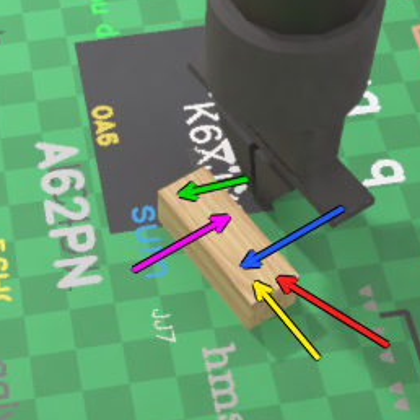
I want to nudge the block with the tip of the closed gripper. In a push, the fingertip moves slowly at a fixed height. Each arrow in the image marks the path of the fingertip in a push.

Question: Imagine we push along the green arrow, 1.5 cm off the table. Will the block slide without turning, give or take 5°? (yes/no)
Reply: no
